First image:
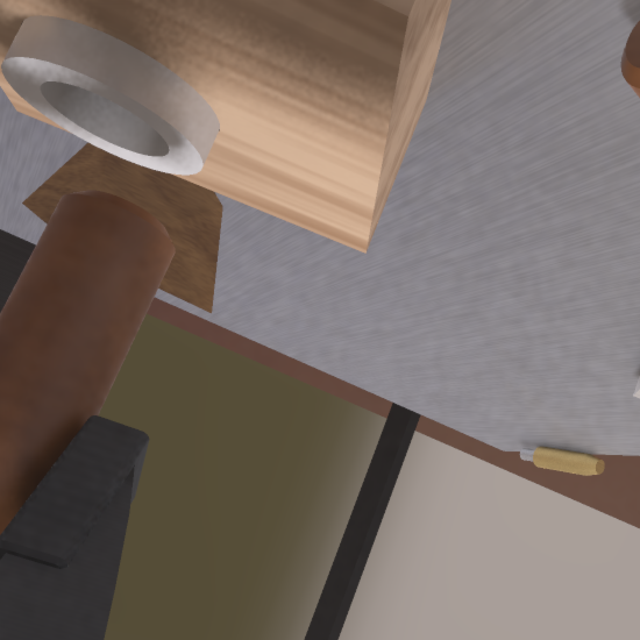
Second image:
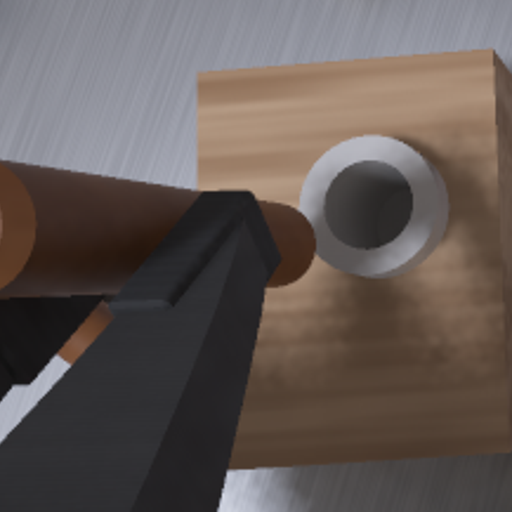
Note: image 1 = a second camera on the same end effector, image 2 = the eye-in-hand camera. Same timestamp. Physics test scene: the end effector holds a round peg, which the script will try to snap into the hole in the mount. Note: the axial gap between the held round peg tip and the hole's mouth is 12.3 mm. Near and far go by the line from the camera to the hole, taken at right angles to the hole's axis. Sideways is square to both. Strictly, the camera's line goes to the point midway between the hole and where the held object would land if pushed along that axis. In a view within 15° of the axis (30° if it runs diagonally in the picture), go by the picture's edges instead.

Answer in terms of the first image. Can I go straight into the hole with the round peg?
No. Tilt the round peg's tail end 5 degrees to the far side, pivoting on its tip. Shift the round peg 0.006 m left and 0.010 m to the far side. Then slide it straight in.
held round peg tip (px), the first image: (125, 215)
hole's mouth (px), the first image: (106, 121)
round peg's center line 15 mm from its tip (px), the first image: (68, 329)
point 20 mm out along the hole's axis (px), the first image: (38, 265)
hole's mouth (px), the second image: (368, 204)
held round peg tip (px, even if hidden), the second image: (280, 245)
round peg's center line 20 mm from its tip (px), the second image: (199, 240)
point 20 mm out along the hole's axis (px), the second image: (310, 180)
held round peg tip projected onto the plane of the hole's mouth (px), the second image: (318, 254)
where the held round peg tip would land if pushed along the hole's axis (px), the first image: (167, 122)
